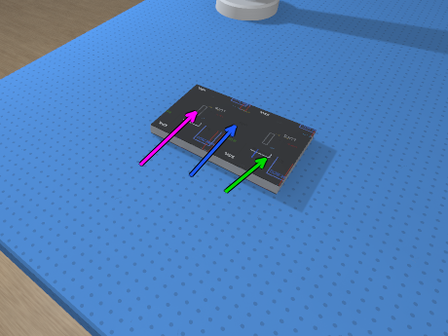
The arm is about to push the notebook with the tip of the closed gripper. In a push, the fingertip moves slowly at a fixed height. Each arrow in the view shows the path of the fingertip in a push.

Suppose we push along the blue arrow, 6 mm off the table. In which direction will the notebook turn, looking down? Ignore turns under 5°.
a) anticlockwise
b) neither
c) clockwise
b
